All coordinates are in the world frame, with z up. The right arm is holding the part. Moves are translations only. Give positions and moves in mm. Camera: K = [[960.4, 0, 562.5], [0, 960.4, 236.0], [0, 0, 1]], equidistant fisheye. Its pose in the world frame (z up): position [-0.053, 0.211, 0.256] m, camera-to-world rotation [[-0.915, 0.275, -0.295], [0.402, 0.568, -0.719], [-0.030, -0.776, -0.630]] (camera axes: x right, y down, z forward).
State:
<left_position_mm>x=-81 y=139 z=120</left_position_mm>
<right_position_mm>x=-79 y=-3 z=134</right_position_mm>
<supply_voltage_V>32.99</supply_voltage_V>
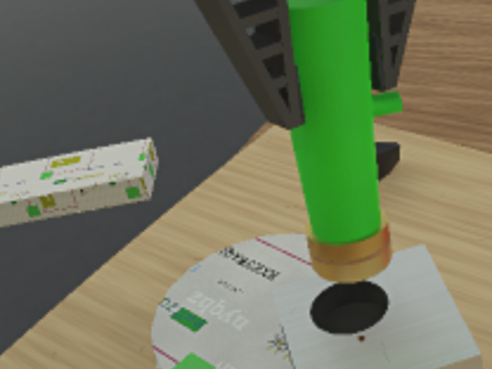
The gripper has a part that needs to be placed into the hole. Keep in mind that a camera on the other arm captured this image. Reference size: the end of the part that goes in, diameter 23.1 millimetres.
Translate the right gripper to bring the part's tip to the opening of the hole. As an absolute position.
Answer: x=-75 y=-4 z=118

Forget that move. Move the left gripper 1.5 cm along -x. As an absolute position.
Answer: x=-96 y=139 z=120
